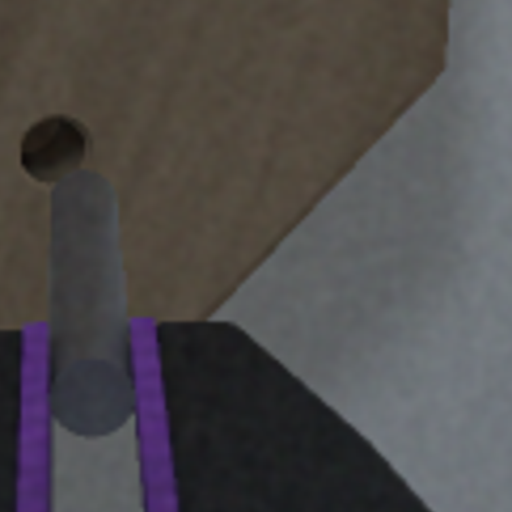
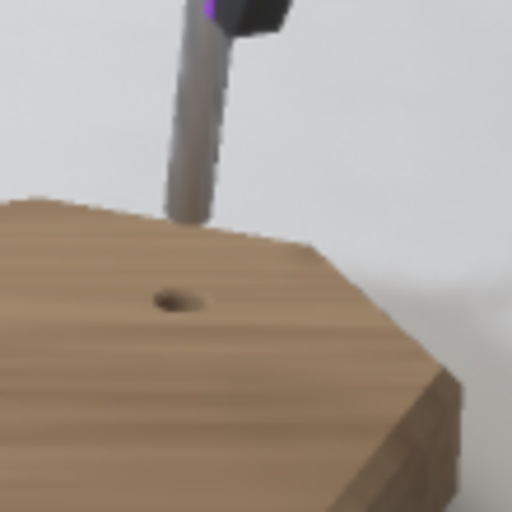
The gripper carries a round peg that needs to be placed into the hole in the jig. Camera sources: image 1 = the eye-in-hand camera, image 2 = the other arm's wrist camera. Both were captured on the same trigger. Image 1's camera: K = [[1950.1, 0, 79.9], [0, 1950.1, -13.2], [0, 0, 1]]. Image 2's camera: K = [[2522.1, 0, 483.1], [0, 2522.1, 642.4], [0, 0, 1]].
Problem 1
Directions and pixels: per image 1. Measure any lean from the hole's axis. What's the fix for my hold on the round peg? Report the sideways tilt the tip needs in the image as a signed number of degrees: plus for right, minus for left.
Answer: -15°
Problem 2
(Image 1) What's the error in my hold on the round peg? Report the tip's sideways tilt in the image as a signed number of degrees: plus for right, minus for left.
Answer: 15°
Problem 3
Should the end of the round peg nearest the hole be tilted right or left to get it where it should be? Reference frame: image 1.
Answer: left
